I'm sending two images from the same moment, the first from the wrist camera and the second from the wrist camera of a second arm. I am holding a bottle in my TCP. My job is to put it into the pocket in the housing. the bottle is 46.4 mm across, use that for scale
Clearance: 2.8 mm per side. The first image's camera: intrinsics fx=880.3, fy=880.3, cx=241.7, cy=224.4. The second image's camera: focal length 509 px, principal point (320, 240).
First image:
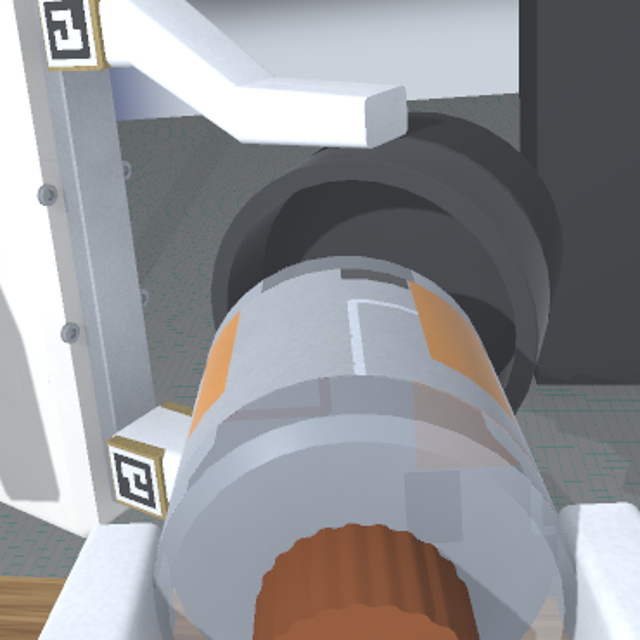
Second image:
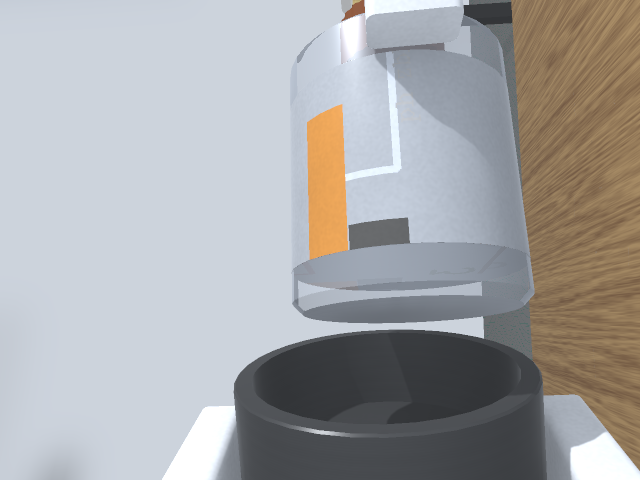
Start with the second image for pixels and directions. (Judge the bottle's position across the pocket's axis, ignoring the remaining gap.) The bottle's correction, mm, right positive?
-6.2 mm
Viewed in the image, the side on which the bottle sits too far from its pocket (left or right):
Right
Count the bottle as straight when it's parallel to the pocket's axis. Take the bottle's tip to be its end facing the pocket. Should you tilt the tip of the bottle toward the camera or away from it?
away
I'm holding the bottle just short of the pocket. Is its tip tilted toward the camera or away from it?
Toward the camera.
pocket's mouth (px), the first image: (361, 324)
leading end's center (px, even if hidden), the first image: (344, 383)
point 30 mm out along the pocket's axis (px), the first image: (302, 403)
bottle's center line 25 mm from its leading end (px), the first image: (351, 467)
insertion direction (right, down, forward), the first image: [0.40, -0.29, 0.87]
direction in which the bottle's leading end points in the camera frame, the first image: [0.08, -0.29, 0.95]
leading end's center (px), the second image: (409, 312)
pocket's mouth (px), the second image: (382, 367)
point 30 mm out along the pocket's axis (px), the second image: (372, 217)
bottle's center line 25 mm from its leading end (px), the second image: (401, 192)
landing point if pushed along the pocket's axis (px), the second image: (413, 366)
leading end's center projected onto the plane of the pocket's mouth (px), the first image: (363, 356)
